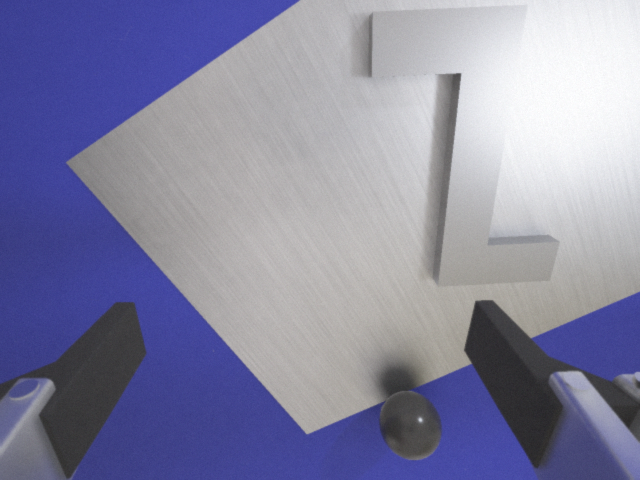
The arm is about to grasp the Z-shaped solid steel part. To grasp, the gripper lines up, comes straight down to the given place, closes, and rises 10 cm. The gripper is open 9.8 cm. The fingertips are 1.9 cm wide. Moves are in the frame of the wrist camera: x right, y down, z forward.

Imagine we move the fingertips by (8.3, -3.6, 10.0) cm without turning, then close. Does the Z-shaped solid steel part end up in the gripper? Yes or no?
Yes
